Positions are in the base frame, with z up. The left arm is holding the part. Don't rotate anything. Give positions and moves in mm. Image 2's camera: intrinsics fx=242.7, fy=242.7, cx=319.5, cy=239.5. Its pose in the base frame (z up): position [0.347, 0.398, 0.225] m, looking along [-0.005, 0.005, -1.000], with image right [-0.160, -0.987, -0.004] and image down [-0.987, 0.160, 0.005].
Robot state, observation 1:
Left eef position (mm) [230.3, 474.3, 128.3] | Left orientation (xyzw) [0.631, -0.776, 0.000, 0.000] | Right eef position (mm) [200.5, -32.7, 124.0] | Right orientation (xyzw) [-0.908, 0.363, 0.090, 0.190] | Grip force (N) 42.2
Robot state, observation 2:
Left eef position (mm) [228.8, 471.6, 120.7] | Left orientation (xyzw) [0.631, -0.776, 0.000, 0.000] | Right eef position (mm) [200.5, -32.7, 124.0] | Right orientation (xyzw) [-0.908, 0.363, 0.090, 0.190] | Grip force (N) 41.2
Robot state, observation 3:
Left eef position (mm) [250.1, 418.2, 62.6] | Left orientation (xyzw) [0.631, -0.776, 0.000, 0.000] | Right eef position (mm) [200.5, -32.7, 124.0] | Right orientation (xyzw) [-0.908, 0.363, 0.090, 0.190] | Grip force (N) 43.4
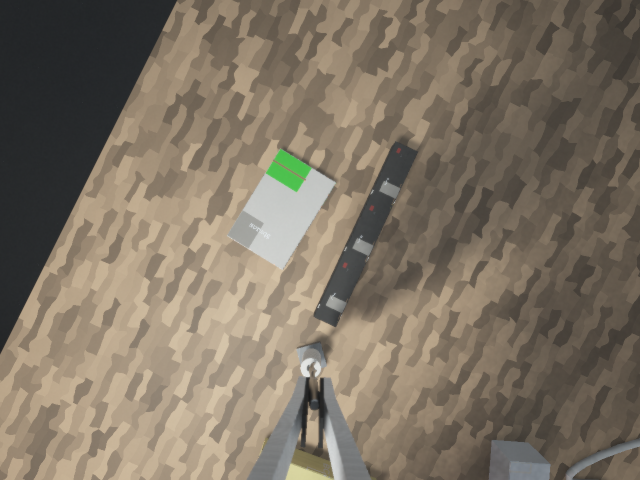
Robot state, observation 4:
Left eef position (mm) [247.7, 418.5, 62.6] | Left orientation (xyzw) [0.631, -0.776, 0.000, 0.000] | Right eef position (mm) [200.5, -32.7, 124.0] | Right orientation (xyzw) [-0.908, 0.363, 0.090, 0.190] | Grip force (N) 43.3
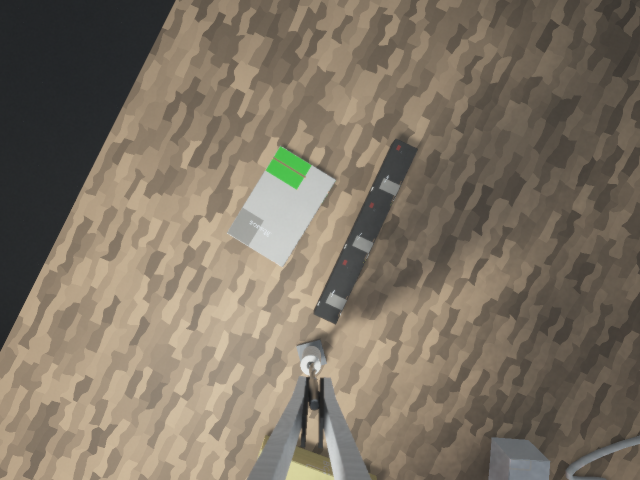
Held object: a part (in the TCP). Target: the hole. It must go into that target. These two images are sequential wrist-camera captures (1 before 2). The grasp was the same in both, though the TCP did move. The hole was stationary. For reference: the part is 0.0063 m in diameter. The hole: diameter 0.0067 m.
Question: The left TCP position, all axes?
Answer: [247.7, 418.5, 62.6]

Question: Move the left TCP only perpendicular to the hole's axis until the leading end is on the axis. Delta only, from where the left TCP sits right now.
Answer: [-1.7, 2.0, 0.0]
